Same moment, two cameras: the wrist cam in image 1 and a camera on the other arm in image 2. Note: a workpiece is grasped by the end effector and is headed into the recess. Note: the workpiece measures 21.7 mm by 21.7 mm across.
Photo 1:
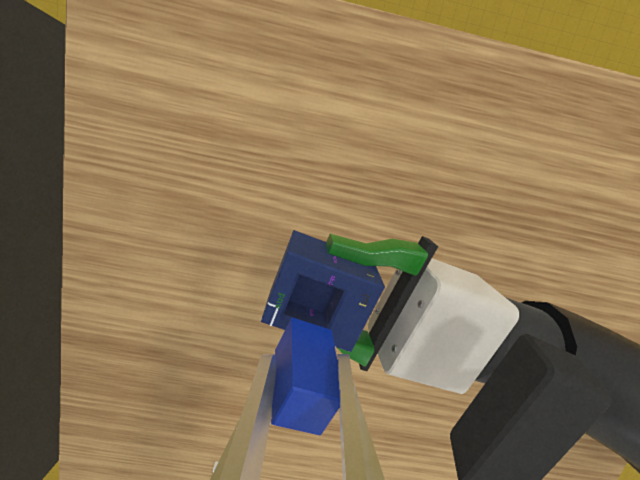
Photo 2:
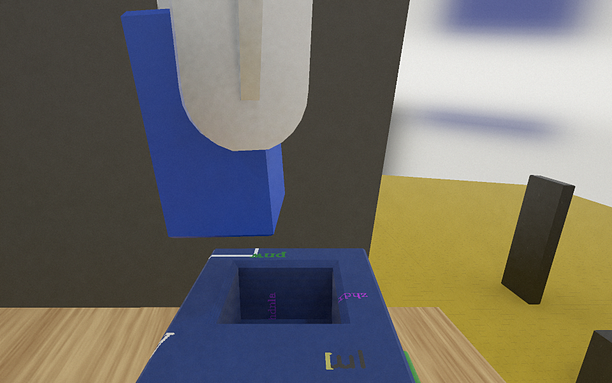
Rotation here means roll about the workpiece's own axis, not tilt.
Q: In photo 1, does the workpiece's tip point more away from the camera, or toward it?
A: Away
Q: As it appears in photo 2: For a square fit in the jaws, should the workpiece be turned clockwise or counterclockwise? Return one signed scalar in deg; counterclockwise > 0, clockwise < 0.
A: 26
